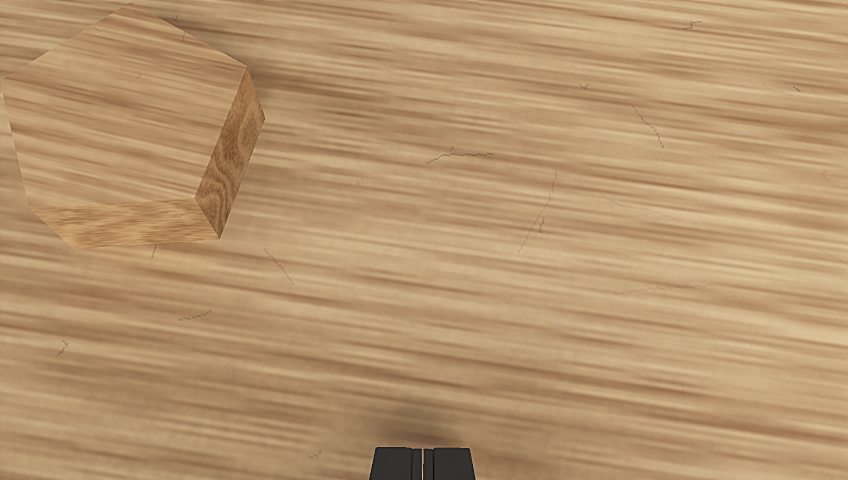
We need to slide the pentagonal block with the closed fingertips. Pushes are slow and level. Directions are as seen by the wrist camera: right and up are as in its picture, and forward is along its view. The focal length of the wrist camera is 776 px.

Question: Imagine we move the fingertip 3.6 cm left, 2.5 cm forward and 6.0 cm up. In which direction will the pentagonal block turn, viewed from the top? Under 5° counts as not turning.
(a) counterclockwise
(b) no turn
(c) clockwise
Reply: a
